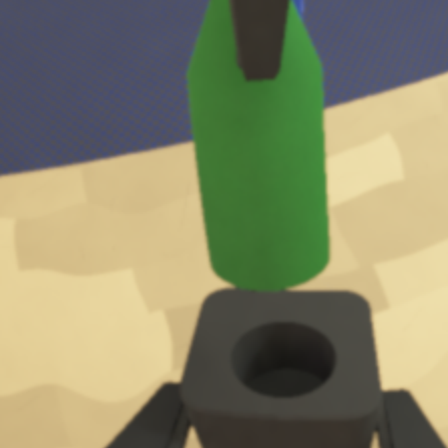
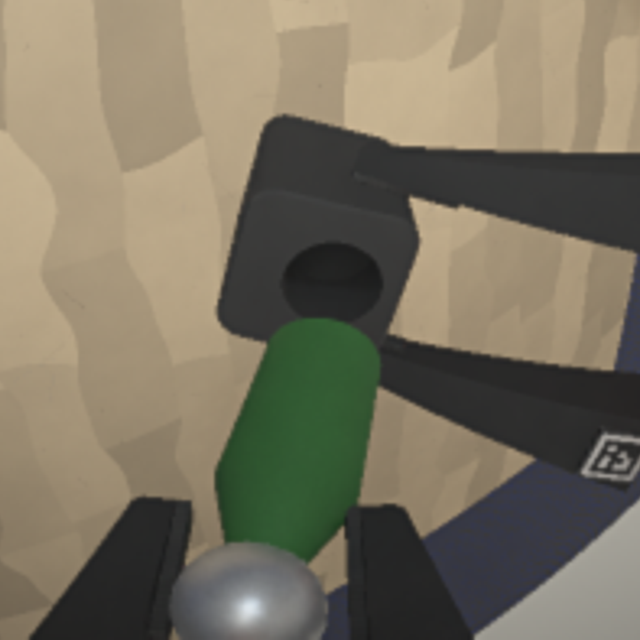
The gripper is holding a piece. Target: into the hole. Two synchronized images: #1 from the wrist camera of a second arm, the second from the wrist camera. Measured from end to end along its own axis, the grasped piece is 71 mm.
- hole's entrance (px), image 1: (283, 357)
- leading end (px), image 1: (270, 258)
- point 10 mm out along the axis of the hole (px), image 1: (281, 330)
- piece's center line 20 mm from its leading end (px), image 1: (261, 162)
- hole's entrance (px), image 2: (332, 284)
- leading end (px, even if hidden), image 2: (322, 362)
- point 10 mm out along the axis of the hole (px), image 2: (333, 307)
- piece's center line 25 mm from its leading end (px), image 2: (299, 445)
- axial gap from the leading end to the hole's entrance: 29.2 mm
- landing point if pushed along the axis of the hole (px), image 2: (321, 288)
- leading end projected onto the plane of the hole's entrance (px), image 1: (277, 350)

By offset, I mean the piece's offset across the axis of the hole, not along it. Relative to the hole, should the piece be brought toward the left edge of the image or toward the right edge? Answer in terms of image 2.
It should be brought toward the right edge.

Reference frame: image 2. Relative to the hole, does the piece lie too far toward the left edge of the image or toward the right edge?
It lies too far toward the left edge.

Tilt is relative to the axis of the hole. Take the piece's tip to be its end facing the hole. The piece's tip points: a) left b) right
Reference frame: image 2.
b

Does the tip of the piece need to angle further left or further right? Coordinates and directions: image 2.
Further left
